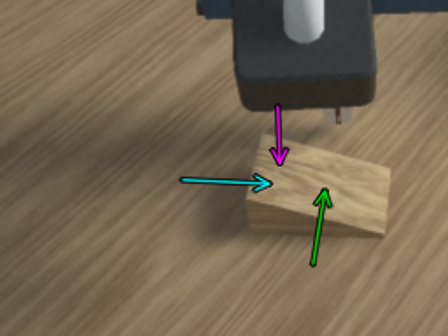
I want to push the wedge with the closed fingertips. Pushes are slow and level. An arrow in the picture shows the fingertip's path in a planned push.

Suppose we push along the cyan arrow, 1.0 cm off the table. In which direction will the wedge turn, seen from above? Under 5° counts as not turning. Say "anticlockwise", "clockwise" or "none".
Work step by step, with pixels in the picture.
The push goes from (182, 179) to (269, 183).
In the picture, it goes mostly right.
The center of mass is at (306, 189). Projected to the push's height, it's at (305, 185).
The push's line passes through the center of mass.
Pushing right, through the center of mass, slides it with almost no turn.
Answer: none
